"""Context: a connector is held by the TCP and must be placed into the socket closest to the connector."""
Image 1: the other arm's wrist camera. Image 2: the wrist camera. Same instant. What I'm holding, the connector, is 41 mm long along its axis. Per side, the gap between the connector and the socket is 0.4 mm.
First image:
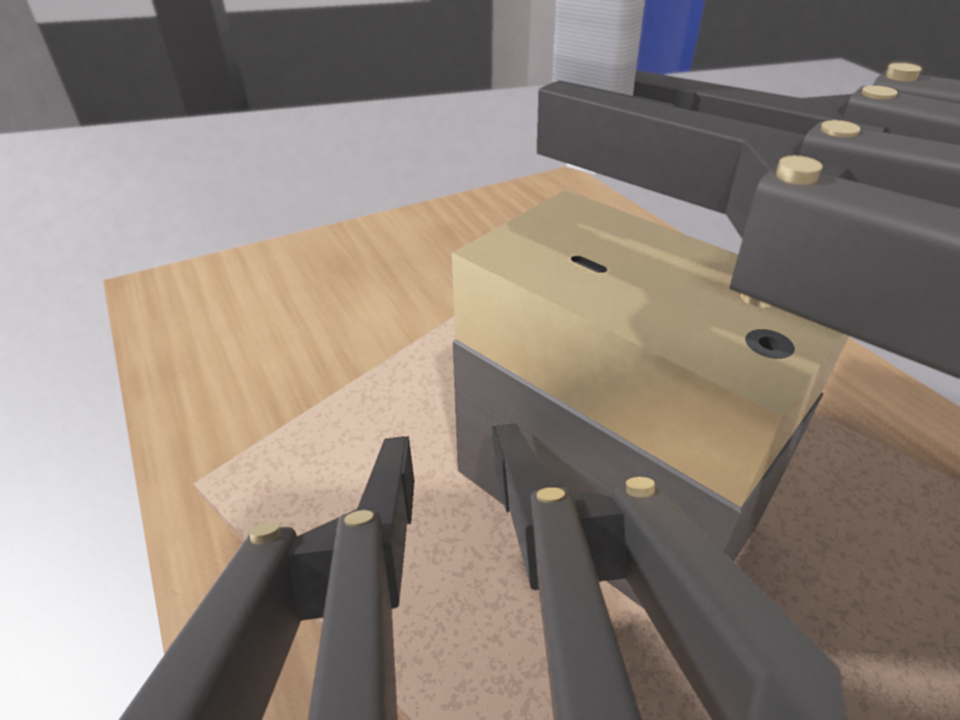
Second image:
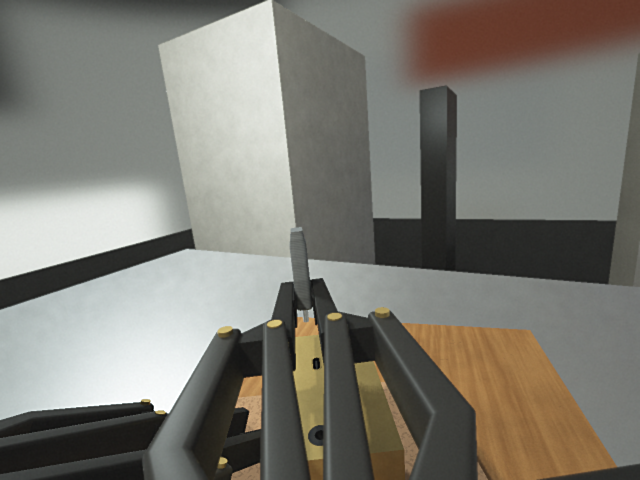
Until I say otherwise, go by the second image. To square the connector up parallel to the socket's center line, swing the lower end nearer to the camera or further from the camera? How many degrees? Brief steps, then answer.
Lower end at (306, 318)
30 mm back along its center line: (299, 254)
If it were straight, that would be at (299, 254)
The difference has a component of 0.5 px further from the camera
At about 0.64 px/mm, that's 0.5 / 0.64 = 0.8 mm
Its back end leans asin(0.8 / 30) = 2° that way, so its lower end points nearer to the camera
Answer: 2 degrees further
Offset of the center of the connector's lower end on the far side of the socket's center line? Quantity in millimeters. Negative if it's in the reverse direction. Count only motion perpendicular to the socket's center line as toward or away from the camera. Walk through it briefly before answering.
The second image: lower end at (306, 318), socket at (316, 363)
The first image: lower end at (585, 169), socket at (588, 264)
Let g be the gap along the axis, d the offset away from the second image's camera, and s the offset to the right in the second image
s ≈ -2.5 mm
In the second image it looks 19.3 mm out along the axis: 0.83 g + 0.56 d + 0.01 s = 19.3
In the first image it looks -3.1 mm across the axis (right is positive): -0.88 d + 0.48 s = -3.1
Solving: g = 21.8 mm, d = 2.2 mm
Answer: 2.2
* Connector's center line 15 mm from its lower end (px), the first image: (592, 89)
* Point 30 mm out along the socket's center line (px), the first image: (606, 127)
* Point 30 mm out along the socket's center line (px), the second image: (310, 303)
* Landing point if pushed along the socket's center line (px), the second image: (310, 361)
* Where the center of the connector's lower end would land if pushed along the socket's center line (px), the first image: (574, 265)
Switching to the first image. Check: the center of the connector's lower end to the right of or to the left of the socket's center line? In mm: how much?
3.1 mm left
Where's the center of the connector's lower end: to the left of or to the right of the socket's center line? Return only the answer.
Left
